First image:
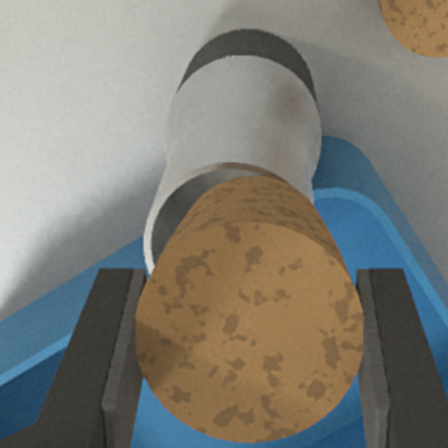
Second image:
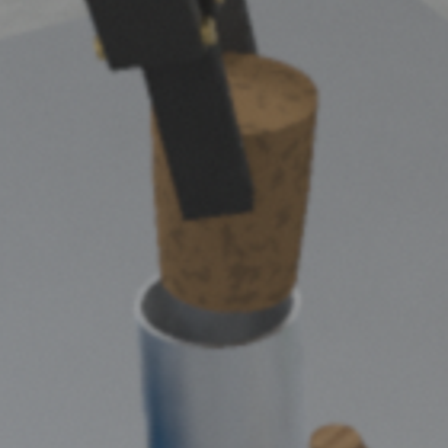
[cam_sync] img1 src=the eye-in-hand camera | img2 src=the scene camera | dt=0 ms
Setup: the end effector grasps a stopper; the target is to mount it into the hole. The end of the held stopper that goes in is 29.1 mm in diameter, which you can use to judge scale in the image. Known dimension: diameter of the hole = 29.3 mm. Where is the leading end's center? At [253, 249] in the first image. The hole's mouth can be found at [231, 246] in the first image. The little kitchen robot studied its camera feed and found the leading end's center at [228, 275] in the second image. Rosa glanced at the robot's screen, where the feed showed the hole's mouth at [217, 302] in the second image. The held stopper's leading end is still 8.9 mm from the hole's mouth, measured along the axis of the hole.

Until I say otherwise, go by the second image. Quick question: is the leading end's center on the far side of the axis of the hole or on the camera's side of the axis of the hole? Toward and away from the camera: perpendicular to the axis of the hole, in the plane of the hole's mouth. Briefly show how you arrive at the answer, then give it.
The second image: leading end at [228, 275], hole at [217, 302]
The first image: leading end at [253, 249], hole at [231, 246]
Let g be the gap along the axis, d the offset away from the second image's camera, and s the offset to the right in the second image
s ≈ 2.4 mm
In the second image it looks 5.1 mm out along the axis: 0.85 g + 0.53 d = 5.1
In the first image it looks 3.9 mm across the axis (right is positive): -0.98 d - 0.22 s = 3.9
Solving: g = 8.8 mm, d = -4.5 mm
Answer: Camera's side
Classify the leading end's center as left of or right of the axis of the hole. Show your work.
Leading end at [228, 275], hole at [217, 302]
Gap along the axis ≈ 8.9 mm
Pushed straight in, it lands at [230, 314]
Its miss has a component of 12.8 px right
Scale that way ≈ 5.27 px/mm
Offset = 12.8 / 5.27 = 2.4 mm
Answer: Right
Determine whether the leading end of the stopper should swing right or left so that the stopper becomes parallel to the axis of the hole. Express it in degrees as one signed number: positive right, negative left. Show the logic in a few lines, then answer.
Leading end at [228, 275]
30 mm back along its center line: [232, 138]
If it were straight, that would be at [218, 137]
The difference has a component of 13.7 px right
At about 5.45 px/mm, that's 13.7 / 5.45 = 2.5 mm
Its rear end leans asin(2.5 / 30) = 5° that way, so its leading end points left
Answer: 5
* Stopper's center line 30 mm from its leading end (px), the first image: [250, 309]
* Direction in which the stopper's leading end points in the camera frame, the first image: [-0.01, -0.15, 0.99]
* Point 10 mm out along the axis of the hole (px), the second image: [213, 258]
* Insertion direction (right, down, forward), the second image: [0.13, 0.90, 0.41]
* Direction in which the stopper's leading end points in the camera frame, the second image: [0.05, 0.90, 0.44]
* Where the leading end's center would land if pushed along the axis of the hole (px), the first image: [254, 231]
